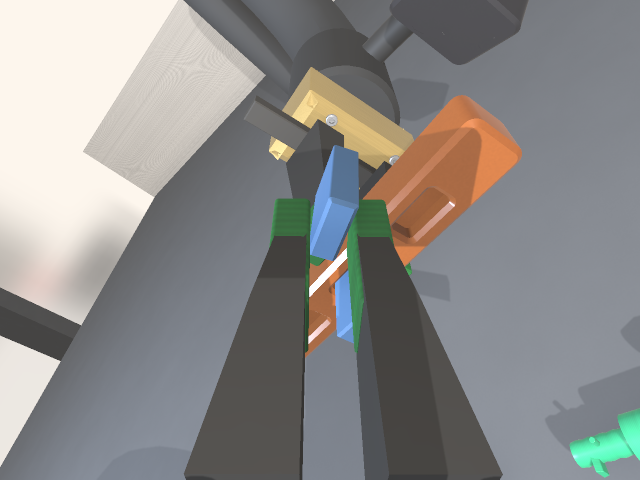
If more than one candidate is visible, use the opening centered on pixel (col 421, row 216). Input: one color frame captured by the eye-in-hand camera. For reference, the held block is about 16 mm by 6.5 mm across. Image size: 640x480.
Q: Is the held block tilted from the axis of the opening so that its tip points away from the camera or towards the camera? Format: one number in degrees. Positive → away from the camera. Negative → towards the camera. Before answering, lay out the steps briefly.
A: Tip at [336, 174]
20 mm back along its center line: [333, 218]
If it were straight, that would be at [339, 221]
The difference has a component of 4.4 px towards the camera
At about 3.62 px/mm, that's 4.4 / 3.62 = 1.2 mm
Its back end leans asin(1.2 / 20) = 3° that way, so its tip points away from the camera
Answer: 3
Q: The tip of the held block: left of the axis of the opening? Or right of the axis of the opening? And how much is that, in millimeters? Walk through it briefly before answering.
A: Tip at [336, 174], opening at [421, 216]
Gap along the axis ≈ 3.0 mm
Pushed straight in, it lands at [336, 168]
Its miss has a component of 74.2 px left
Scale that way ≈ 3.72 px/mm
Offset = 74.2 / 3.72 = 19.9 mm
Answer: left, 19.9 mm
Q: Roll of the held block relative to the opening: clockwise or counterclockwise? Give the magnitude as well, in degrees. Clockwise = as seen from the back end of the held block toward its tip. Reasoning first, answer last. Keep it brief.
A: Across its tip, its midline runs from [327, 171] to [345, 177]
Matched to the opening, that would run from [328, 168] to [344, 179]
So it's rolled about 17° counterclockwise
Answer: counterclockwise, 17°
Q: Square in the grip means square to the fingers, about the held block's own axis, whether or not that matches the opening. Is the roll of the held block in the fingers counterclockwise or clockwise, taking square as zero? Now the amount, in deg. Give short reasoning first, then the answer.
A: Across its tip, its midline runs from [327, 171] to [345, 177]
Square in the fingers, that would run from [326, 173] to [346, 174]
So it's rolled about 16° clockwise
Answer: clockwise, 16°
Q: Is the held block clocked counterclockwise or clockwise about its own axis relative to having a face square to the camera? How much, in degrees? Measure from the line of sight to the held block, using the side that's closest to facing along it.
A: clockwise, 15°
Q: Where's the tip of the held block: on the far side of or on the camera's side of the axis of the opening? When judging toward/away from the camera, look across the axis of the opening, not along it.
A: camera's side
